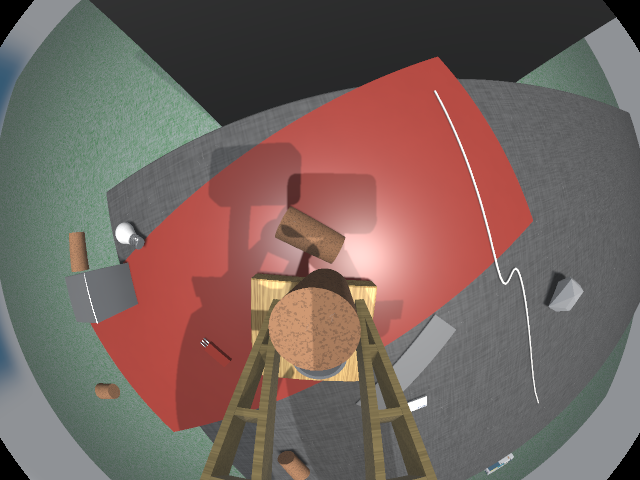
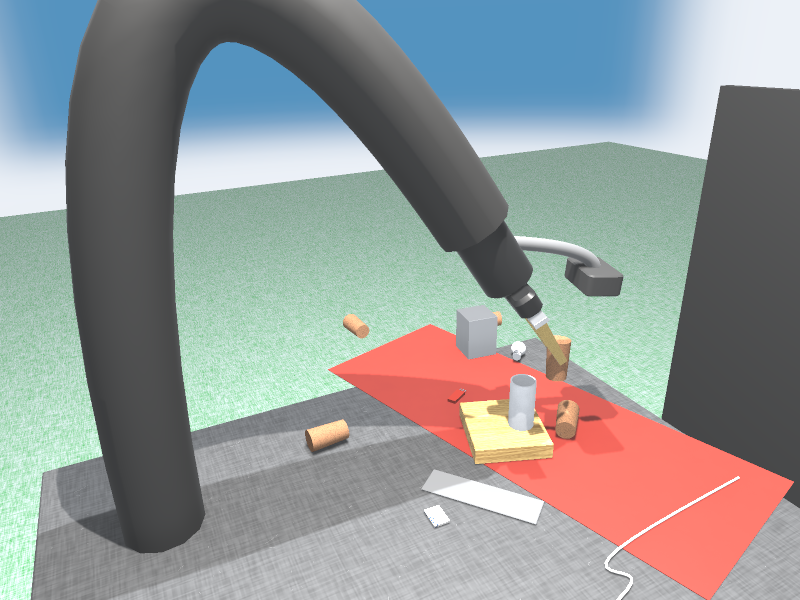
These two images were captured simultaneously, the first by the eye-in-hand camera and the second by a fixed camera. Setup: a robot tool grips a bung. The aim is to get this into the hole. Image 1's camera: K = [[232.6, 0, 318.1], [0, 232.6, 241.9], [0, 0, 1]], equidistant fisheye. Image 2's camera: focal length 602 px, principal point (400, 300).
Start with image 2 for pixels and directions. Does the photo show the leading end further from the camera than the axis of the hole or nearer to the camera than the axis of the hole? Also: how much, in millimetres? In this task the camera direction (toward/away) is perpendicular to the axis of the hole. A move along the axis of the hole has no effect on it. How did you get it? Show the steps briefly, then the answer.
Image 2: leading end at (555, 377), hole at (523, 380)
Image 1: leading end at (324, 292), hole at (319, 358)
Let g be the gap along the axis, d the offset away from image 2's camera, and s the offset to the right in image 2
s ≈ 35.1 mm
In image 2 it looks 6.9 mm out along the axis: 0.86 g + 0.51 d - 0.02 s = 6.9
In image 1 it looks 2.8 mm across the axis (right is positive): -0.92 d + 0.4 s = 2.8
Solving: g = 1.6 mm, d = 12.2 mm
=> further, 12.2 mm

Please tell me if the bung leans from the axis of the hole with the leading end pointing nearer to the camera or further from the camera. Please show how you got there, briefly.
If it were straight, the bung would be seen about 60° from end-on
It's seen about 65° from end-on
Its back end leans 65 - 60 = 5° further from the camera, so its leading end points nearer to the camera
=> nearer

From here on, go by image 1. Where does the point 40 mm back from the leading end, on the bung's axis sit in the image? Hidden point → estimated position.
(315, 325)

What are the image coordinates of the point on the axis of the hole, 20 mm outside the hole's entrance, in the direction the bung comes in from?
(319, 381)

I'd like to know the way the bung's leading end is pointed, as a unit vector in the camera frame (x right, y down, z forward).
[0.09, -0.04, 0.99]

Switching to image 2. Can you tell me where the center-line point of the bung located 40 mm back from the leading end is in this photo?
(558, 344)

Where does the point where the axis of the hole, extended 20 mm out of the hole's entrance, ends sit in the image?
(524, 365)

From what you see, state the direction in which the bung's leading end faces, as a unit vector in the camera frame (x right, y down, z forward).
[0.00, 0.95, 0.31]

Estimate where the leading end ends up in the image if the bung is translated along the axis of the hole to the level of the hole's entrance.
(555, 378)

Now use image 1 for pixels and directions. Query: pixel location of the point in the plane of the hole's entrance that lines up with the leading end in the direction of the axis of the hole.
(324, 291)
